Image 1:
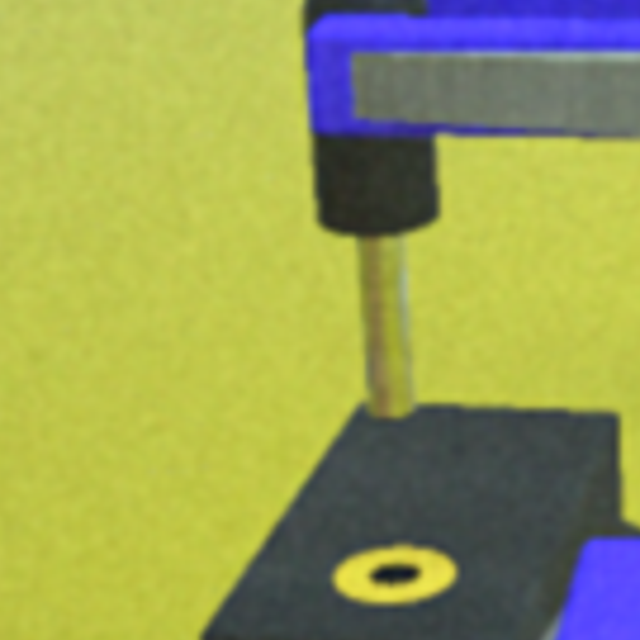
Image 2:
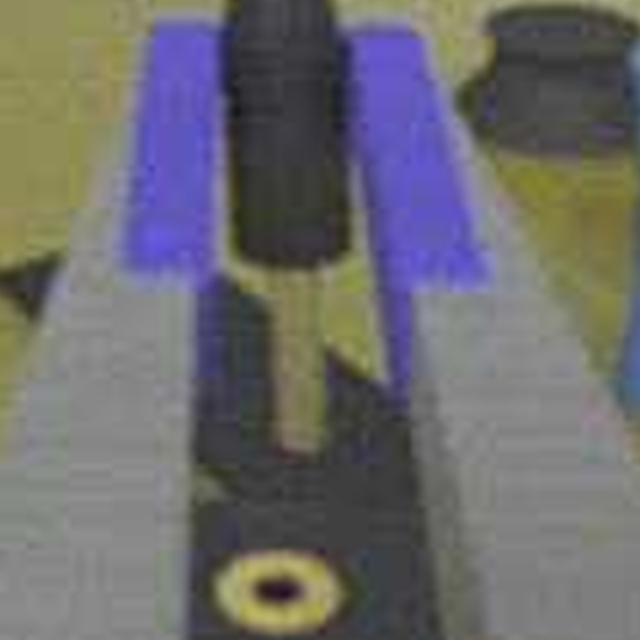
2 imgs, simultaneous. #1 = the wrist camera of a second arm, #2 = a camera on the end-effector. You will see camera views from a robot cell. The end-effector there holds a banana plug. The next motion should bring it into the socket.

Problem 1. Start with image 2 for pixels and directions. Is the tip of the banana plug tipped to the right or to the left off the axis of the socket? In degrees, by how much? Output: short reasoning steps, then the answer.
Tip at (303, 443)
30 mm back along its center line: (284, 104)
If it were straight, that would be at (301, 103)
The difference has a component of 16.5 px to the left
At about 12.55 px/mm, that's 16.5 / 12.55 = 1.3 mm
Its top leans asin(1.3 / 30) = 2° that way, so its tip points to the right
Answer: 2° right
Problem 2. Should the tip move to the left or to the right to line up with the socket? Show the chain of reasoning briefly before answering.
Tip at (303, 443), socket at (278, 590)
Gap along the axis ≈ 13.8 mm
Pushed straight in, it lands at (304, 591)
Its miss has a component of 26.4 px to the right
Scale that way ≈ 11.87 px/mm
Offset = 26.4 / 11.87 = 2.2 mm
Answer: left
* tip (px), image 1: (391, 413)
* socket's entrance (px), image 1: (394, 575)
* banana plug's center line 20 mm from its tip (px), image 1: (377, 192)
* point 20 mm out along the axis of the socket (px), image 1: (382, 355)
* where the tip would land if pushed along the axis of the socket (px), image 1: (400, 563)
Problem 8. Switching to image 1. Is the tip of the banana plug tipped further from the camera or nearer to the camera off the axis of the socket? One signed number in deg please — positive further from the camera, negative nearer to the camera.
2
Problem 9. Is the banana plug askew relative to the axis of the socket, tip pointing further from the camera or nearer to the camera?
further
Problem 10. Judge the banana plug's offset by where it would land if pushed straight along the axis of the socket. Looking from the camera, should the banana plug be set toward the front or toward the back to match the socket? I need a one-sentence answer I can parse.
It should be set toward the front.
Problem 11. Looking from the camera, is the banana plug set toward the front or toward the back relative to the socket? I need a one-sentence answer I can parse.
It is set toward the back.
